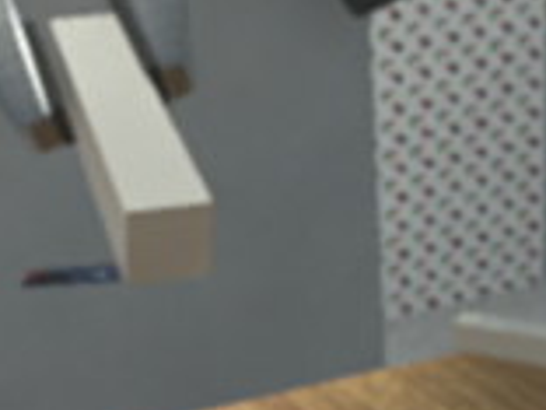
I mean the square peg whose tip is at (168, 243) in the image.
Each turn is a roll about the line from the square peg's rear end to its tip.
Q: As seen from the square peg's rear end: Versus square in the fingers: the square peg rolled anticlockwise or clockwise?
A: Anticlockwise
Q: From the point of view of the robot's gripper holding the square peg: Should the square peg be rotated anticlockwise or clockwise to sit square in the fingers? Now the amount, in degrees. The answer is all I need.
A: Clockwise, 18°
